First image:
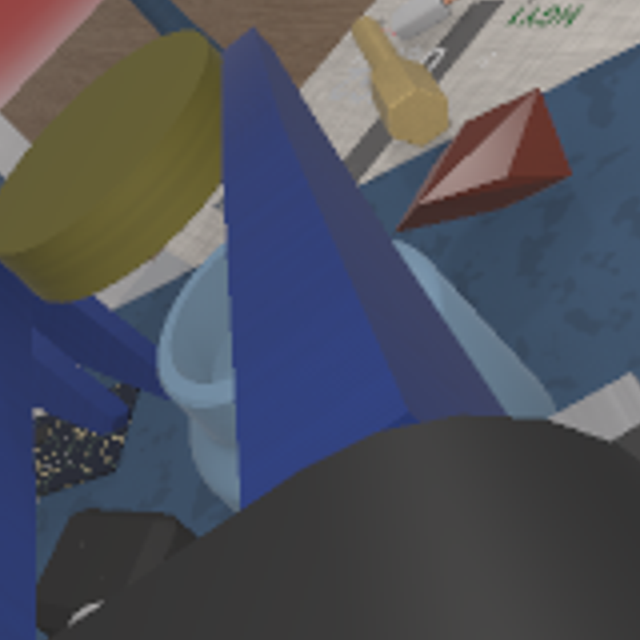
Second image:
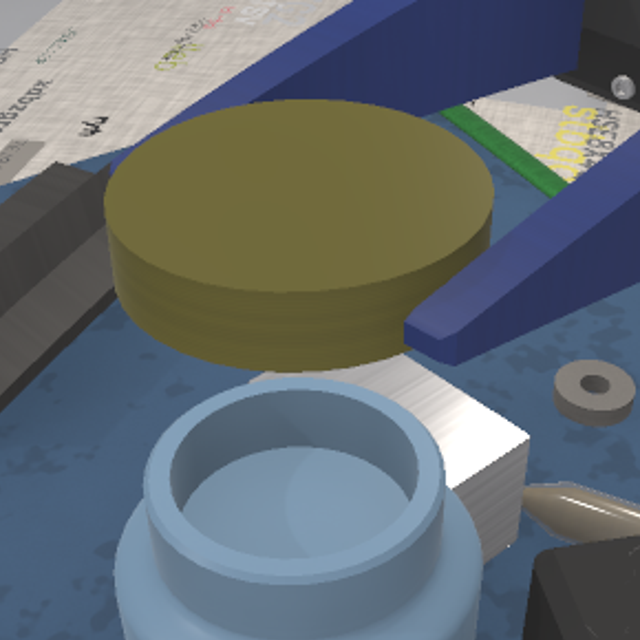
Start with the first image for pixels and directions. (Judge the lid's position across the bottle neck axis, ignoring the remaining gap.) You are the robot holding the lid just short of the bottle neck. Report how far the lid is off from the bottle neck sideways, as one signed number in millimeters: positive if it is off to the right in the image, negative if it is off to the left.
+1 mm
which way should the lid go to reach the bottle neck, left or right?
left
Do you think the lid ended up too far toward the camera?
Yes
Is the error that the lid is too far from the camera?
No
